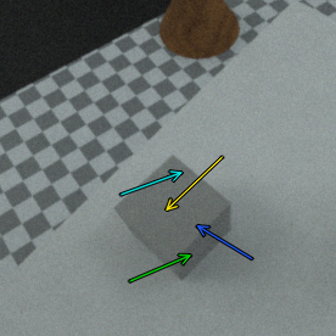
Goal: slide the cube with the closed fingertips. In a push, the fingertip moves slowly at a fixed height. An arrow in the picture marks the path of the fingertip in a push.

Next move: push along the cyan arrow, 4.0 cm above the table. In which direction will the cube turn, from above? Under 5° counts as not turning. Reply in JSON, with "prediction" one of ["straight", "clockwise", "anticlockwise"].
{"prediction": "clockwise"}
